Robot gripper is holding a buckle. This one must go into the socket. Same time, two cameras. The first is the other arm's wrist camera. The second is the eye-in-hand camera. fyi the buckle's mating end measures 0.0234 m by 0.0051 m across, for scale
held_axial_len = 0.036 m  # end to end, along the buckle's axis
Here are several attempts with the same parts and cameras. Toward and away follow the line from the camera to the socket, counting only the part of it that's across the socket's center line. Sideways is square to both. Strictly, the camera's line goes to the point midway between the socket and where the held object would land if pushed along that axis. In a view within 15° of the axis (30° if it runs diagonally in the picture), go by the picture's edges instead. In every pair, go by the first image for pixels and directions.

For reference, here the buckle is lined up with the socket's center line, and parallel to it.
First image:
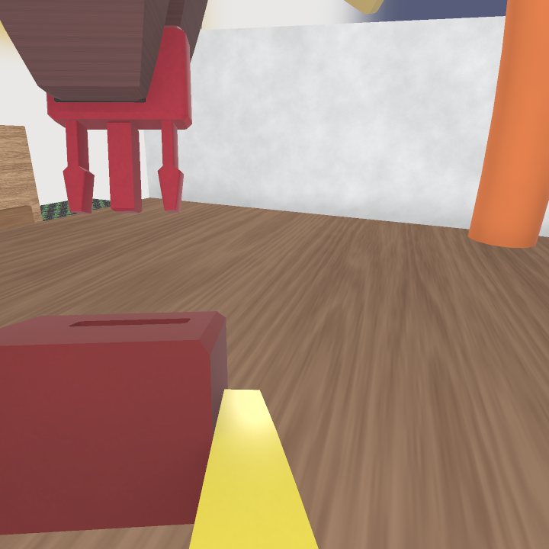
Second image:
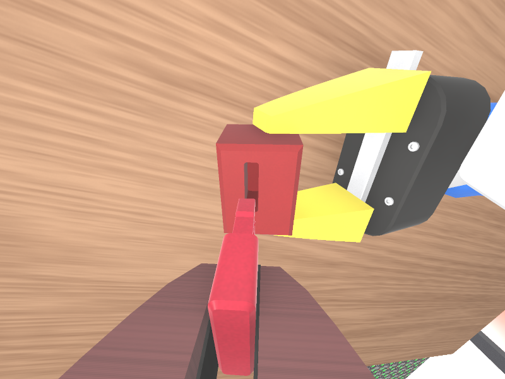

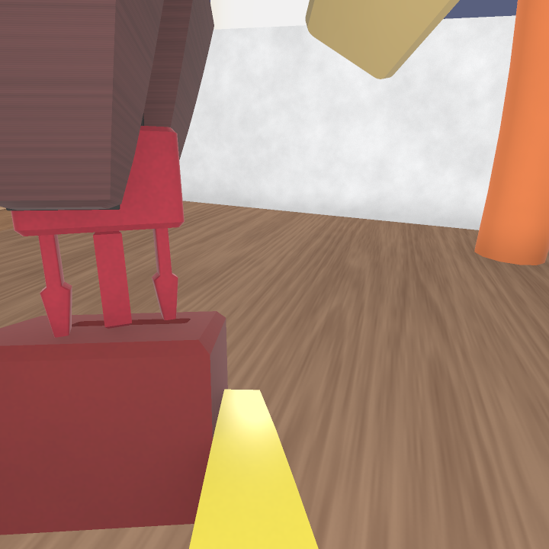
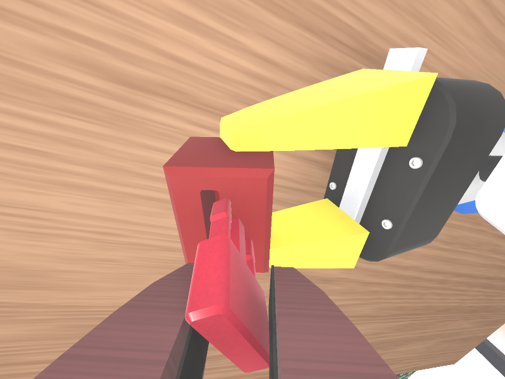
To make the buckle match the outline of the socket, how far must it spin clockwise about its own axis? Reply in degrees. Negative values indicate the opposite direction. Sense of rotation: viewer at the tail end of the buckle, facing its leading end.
+21
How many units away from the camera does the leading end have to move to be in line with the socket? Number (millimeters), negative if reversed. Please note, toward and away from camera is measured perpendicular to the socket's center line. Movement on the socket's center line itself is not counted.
+7.0
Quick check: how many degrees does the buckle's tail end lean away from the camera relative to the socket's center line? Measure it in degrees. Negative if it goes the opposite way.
-6
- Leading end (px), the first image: (118, 323)
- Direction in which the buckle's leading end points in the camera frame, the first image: [0.04, 0.98, 0.19]
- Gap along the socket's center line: 1.1 mm

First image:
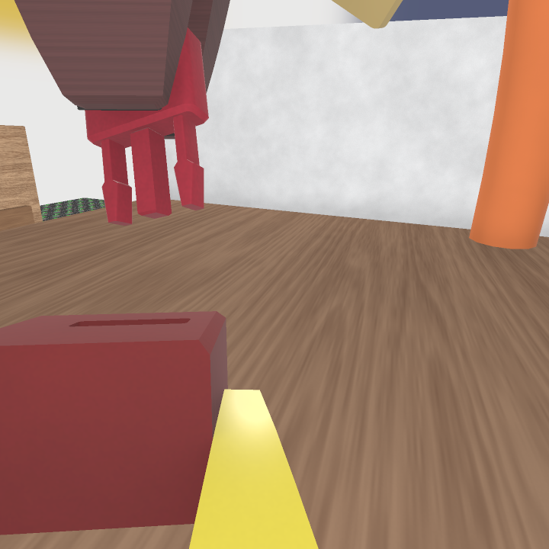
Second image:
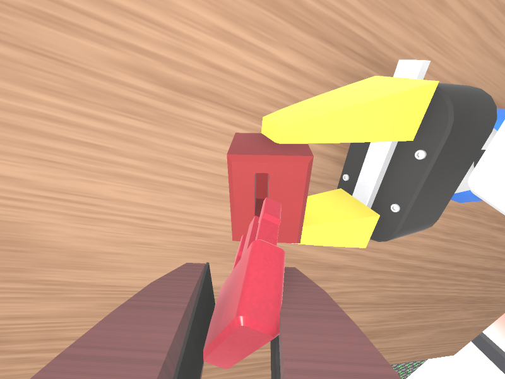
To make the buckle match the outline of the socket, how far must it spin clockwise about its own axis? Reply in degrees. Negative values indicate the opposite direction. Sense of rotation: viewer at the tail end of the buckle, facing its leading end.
-23
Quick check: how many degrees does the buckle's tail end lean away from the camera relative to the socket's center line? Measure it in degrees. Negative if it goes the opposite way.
+8
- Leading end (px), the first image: (155, 215)
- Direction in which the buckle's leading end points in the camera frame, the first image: [0.11, 0.99, -0.05]
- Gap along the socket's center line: 22.4 mm

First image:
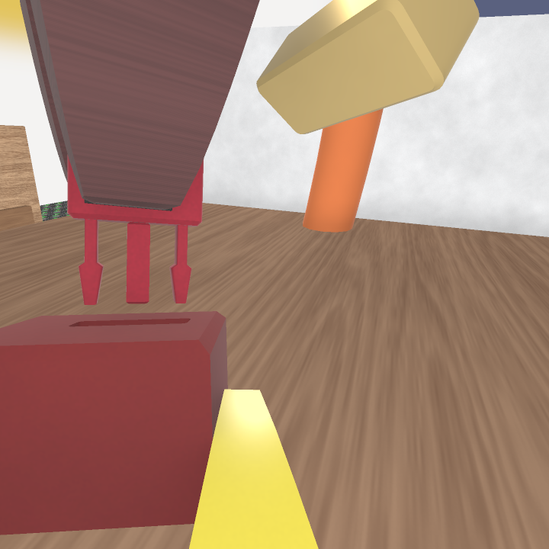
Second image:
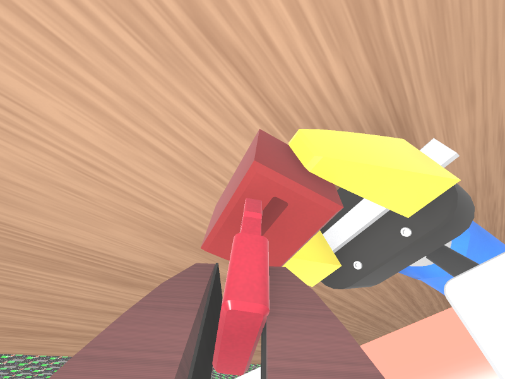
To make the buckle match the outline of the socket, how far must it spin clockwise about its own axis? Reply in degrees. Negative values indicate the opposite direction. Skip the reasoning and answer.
+19
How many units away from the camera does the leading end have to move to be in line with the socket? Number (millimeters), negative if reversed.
-4.9
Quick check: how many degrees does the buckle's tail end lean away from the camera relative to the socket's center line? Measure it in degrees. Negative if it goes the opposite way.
-1
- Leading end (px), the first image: (137, 302)
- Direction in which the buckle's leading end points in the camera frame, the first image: [-0.04, 1.00, 0.06]
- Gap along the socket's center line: 3.5 mm

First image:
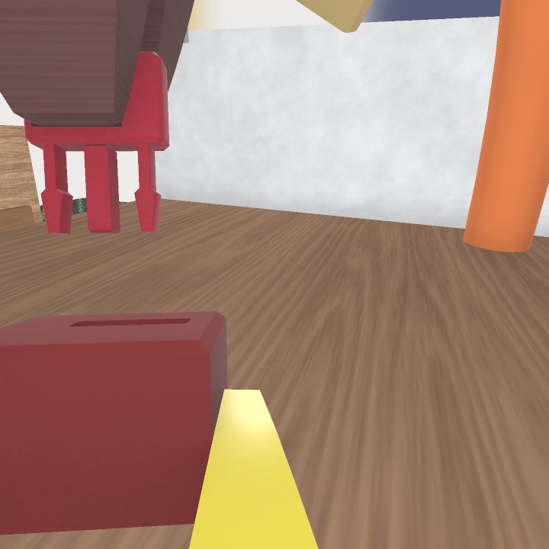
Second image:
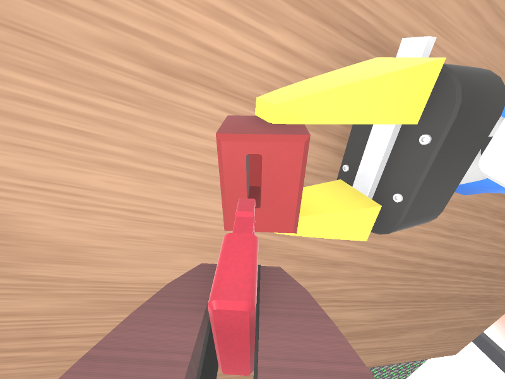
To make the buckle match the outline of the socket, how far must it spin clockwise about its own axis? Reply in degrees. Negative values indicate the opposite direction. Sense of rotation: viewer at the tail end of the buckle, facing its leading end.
0
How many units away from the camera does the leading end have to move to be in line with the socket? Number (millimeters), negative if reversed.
-3.0
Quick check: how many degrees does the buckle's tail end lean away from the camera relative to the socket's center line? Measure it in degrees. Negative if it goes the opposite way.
0
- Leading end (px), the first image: (104, 233)
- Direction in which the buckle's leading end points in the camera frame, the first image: [0.02, 1.00, 0.06]
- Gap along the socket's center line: 19.0 mm
